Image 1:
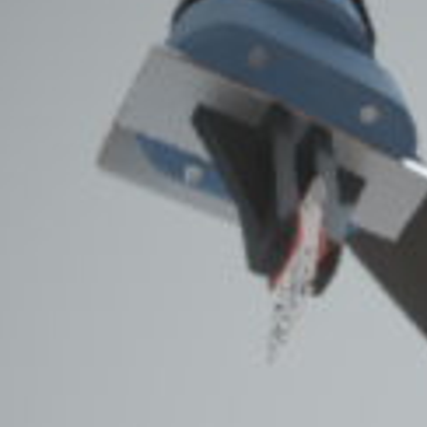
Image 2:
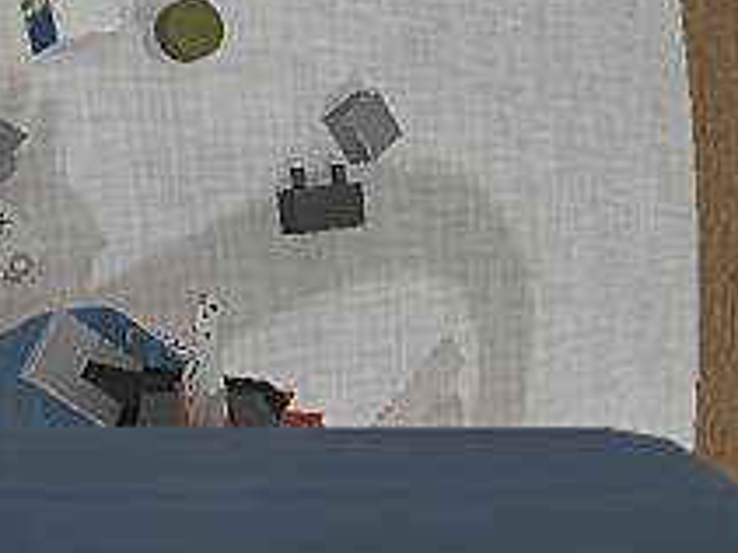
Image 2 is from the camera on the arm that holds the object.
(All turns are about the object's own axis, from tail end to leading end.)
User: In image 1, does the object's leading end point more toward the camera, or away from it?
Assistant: Toward
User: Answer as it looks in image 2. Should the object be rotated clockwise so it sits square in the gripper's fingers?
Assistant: No
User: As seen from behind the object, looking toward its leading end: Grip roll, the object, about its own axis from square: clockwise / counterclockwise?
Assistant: Clockwise
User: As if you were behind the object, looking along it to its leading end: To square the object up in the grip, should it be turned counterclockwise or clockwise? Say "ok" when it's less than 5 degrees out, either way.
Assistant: Counterclockwise
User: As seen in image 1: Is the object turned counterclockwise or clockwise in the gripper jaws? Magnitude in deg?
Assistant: 8.8 degrees counterclockwise
